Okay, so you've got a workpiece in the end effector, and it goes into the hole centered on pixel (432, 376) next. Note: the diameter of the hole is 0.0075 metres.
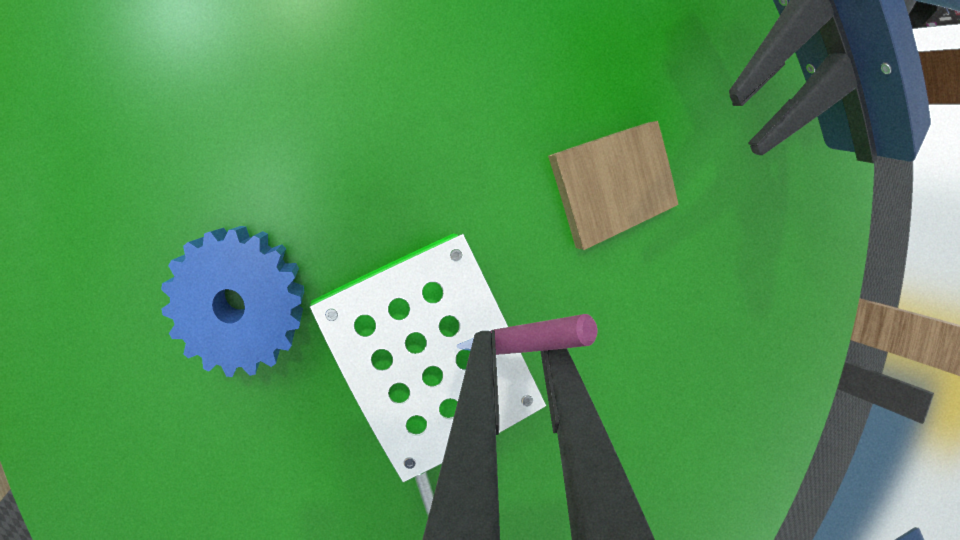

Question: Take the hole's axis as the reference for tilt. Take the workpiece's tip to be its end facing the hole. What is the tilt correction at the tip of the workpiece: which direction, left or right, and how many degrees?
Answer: Right, 24°
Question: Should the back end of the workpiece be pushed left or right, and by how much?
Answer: Left, 24°
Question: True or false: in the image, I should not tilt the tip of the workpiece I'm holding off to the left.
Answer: True
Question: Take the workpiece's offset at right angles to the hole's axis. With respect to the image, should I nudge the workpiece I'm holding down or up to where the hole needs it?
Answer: down
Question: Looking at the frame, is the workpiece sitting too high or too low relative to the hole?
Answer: Too high
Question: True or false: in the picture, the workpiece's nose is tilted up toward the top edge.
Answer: False
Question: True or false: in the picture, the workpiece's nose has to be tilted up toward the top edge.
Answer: True
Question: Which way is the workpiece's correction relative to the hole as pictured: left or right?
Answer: Left
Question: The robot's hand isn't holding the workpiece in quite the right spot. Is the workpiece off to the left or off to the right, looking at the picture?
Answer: It's off to the right.
